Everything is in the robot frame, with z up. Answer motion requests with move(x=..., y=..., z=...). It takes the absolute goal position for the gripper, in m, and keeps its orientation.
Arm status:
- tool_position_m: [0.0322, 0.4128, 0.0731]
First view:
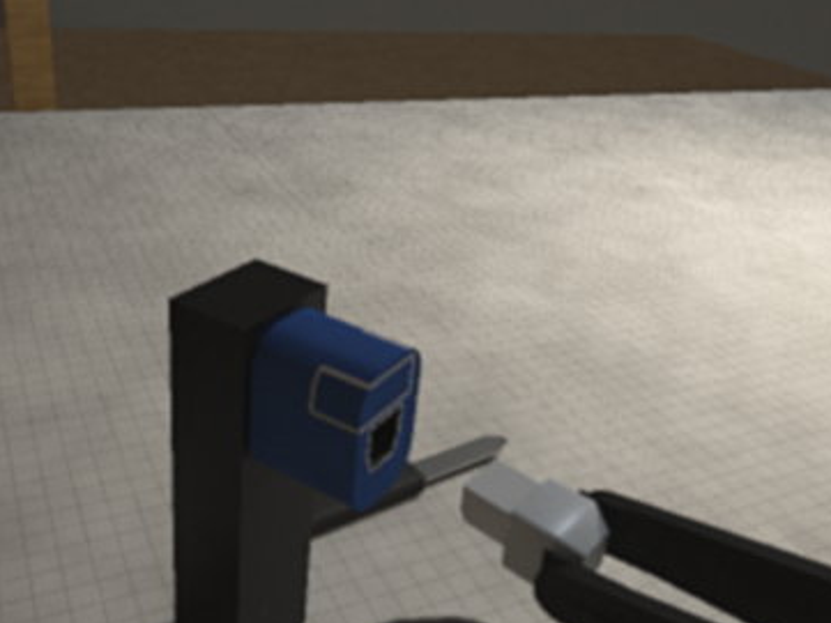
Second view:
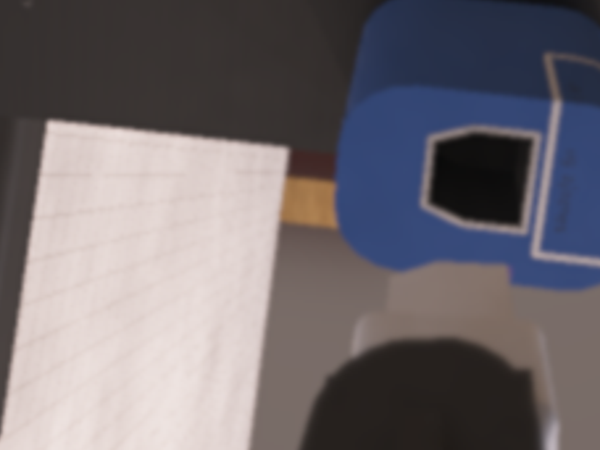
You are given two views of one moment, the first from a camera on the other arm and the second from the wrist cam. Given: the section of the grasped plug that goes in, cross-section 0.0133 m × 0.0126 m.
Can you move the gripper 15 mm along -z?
move(x=0.0322, y=0.4128, z=0.0581)
